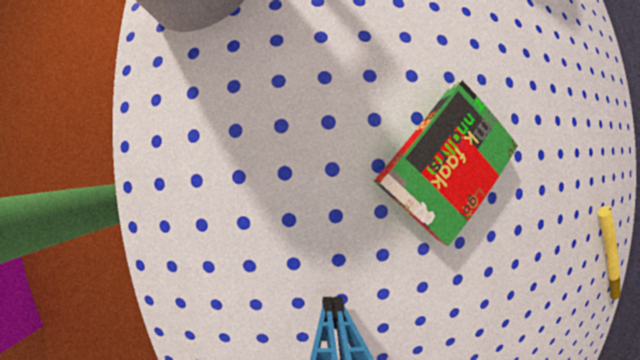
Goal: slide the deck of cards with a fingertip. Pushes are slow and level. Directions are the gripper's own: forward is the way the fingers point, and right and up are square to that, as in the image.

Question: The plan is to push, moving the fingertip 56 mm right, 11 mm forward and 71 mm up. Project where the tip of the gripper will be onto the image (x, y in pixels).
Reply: (431, 188)

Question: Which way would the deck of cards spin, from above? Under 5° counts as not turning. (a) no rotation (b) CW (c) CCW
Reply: a
